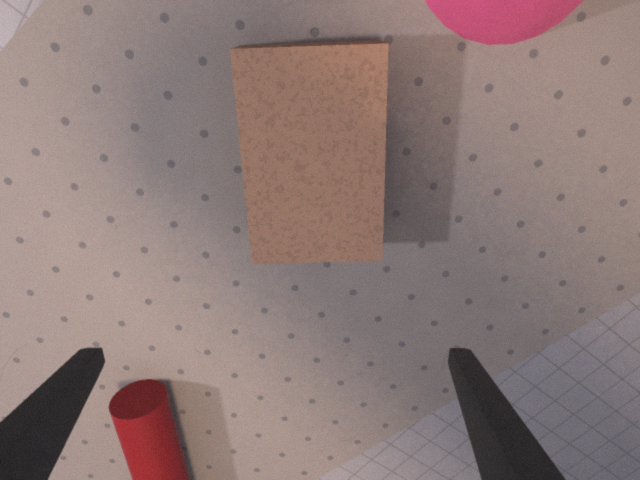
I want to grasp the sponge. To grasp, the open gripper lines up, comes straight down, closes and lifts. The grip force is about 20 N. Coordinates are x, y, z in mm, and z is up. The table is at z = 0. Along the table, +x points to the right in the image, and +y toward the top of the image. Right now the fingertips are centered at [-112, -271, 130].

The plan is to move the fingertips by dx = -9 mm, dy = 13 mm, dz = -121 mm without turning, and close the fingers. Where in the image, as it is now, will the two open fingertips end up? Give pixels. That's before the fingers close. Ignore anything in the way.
[191, 157] and [366, 157]

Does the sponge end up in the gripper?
No
